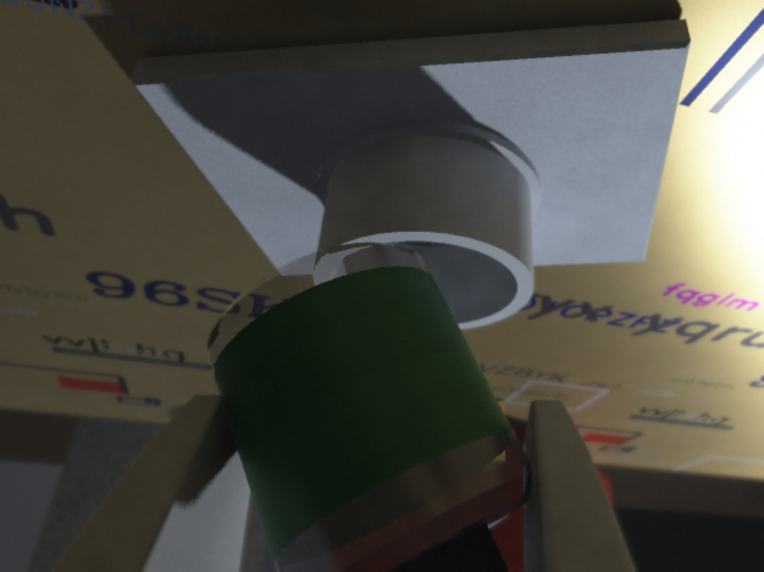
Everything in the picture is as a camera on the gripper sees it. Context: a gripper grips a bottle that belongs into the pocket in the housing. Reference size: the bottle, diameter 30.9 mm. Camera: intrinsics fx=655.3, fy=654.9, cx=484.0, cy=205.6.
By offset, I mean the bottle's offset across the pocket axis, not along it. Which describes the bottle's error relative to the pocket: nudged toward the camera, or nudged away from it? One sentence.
It's nudged toward the camera.

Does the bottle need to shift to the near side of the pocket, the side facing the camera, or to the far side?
far

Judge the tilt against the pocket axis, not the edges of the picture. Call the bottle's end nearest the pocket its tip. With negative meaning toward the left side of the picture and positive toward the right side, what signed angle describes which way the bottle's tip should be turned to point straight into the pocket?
+28°

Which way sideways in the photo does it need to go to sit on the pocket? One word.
right

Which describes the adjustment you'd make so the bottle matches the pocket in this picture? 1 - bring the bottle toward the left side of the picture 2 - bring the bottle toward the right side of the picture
2

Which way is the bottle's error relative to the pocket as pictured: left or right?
Left
